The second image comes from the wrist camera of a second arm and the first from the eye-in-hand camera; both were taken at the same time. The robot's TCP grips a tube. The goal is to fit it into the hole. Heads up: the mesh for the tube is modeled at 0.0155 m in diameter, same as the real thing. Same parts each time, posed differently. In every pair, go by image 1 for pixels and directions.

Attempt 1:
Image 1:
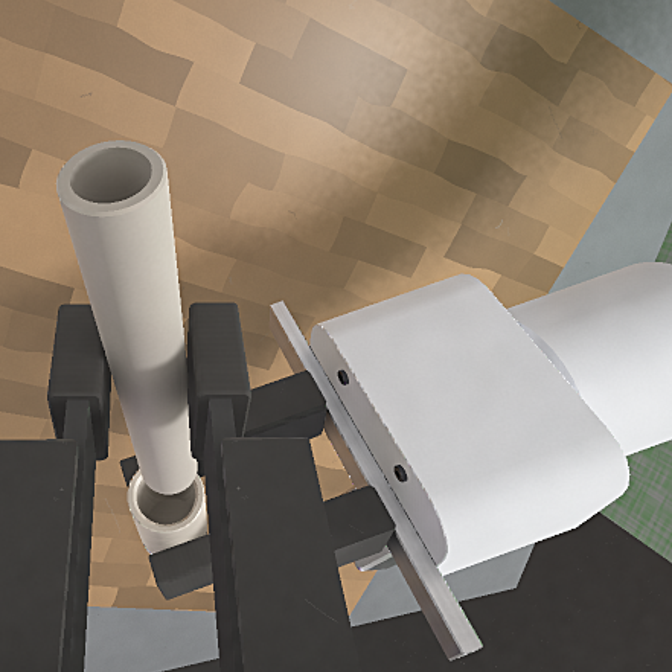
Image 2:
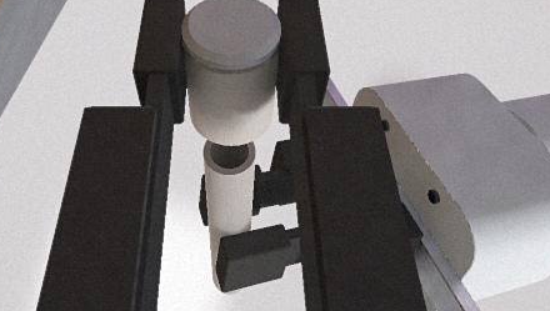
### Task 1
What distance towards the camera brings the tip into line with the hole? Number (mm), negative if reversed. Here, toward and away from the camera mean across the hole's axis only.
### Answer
0.9

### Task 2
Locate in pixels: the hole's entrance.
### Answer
(165, 494)

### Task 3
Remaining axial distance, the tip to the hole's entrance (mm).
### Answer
16.5 mm

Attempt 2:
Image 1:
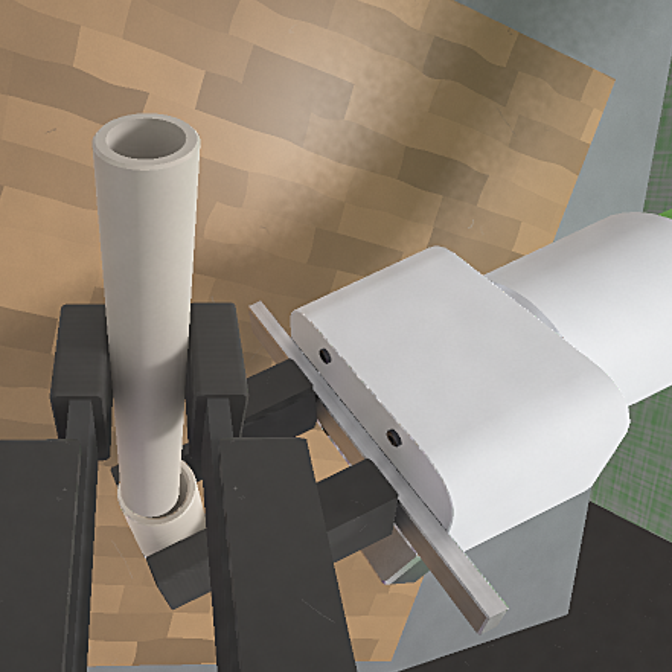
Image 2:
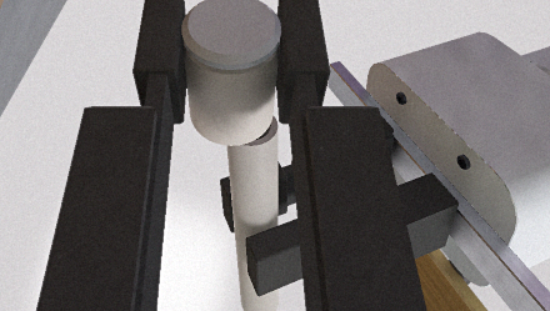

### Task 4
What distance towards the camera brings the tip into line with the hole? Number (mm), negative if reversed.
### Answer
-5.9

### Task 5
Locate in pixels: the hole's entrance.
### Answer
(156, 488)

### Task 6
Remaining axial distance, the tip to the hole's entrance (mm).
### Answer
10.5 mm

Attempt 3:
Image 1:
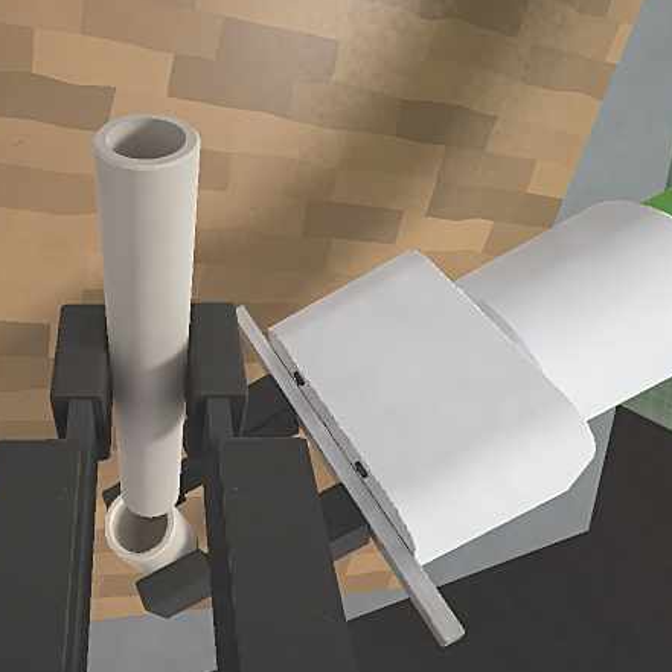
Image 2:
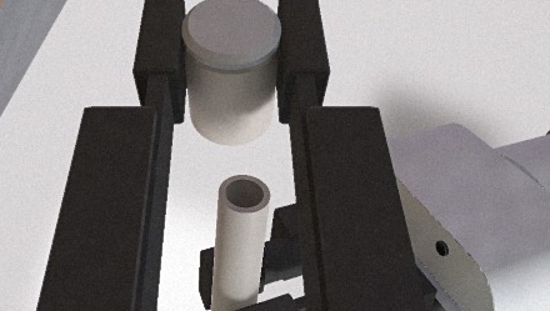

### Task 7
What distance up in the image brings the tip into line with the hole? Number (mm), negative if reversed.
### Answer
-0.5

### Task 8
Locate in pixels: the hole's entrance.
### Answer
(138, 522)

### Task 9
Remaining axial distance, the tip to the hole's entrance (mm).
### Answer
26.6 mm

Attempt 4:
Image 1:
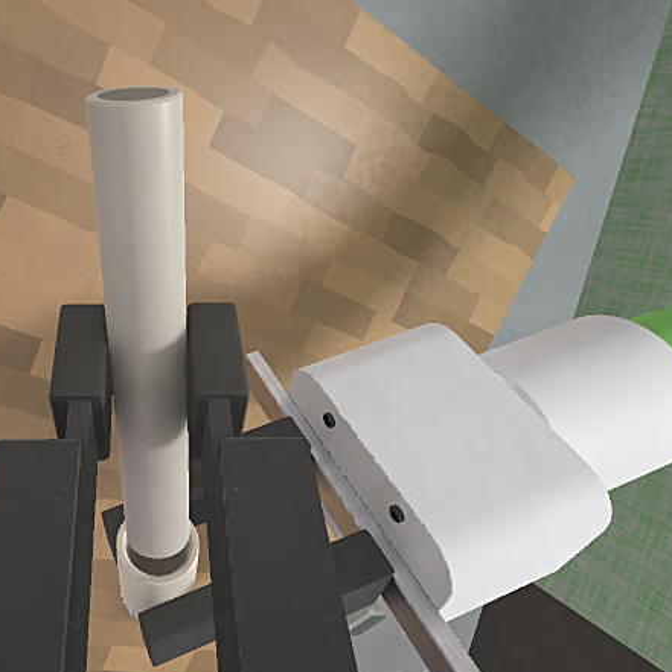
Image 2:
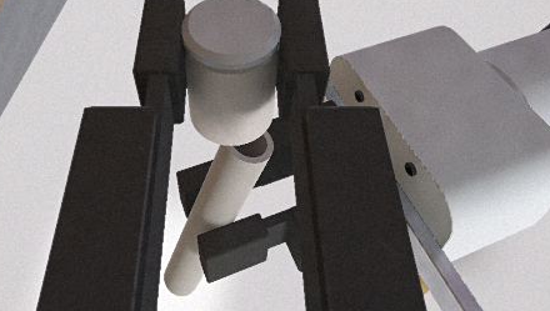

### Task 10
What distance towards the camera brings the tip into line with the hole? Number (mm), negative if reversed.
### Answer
-5.9

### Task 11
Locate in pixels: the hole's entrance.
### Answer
(157, 542)

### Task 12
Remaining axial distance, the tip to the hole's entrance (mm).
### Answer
18.7 mm

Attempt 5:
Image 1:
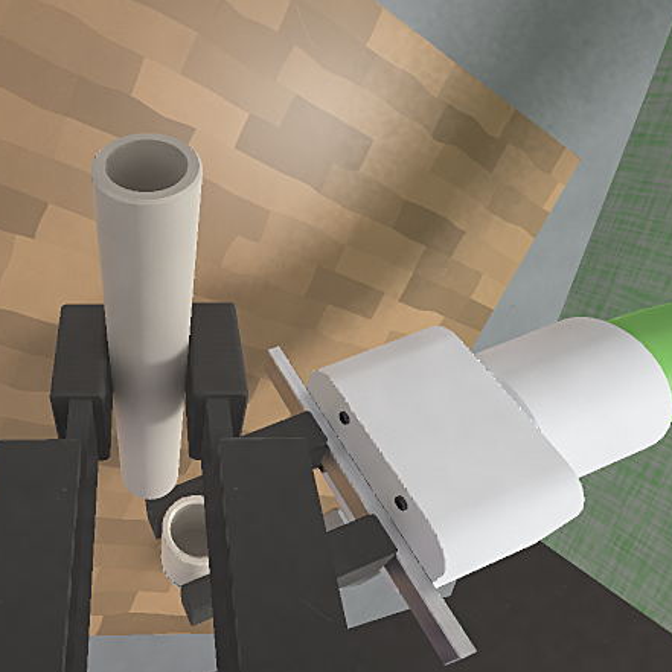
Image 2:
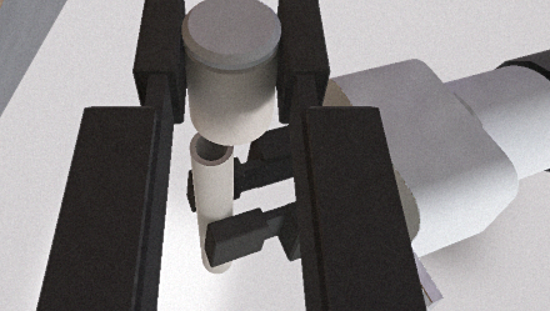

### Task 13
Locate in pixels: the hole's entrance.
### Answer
(197, 528)

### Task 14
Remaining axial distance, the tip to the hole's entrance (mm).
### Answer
40.1 mm
